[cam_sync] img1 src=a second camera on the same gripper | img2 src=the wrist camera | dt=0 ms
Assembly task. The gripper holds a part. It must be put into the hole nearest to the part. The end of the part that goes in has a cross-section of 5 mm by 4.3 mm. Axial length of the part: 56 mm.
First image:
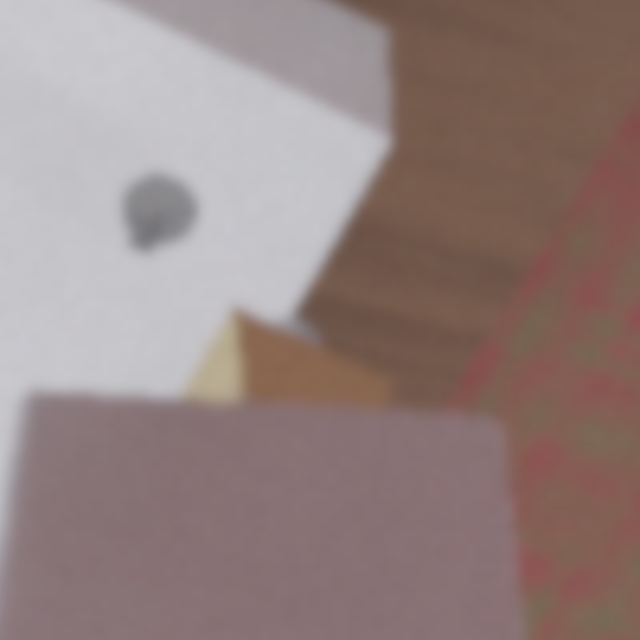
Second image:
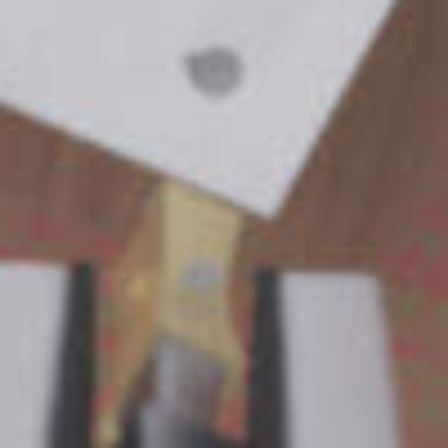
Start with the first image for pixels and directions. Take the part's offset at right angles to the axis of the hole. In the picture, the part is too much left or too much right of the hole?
Too much right
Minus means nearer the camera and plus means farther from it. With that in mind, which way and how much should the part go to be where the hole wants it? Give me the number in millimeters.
-3.0 mm
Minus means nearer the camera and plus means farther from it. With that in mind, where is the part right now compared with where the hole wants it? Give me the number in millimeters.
+3.0 mm
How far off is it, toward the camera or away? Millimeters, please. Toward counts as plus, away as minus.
-3.0 mm
